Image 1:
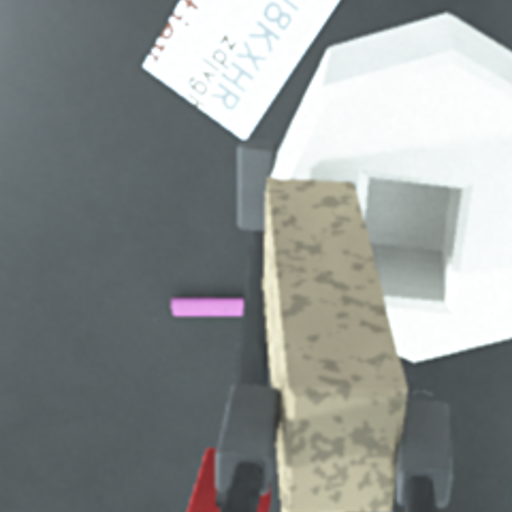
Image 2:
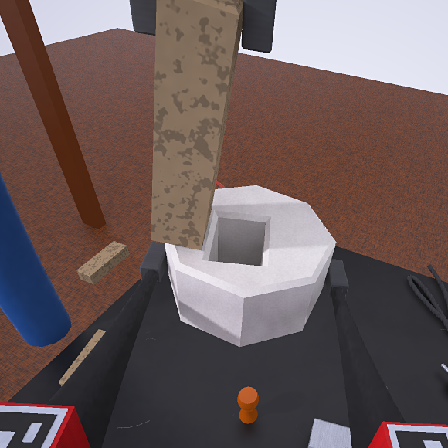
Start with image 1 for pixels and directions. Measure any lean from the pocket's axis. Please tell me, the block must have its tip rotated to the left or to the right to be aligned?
To the right.

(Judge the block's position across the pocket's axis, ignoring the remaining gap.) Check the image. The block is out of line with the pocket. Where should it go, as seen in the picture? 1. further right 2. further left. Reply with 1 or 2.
1

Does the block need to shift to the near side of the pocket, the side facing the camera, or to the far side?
far

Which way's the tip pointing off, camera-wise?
Toward the camera.

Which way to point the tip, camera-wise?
Away from the camera.
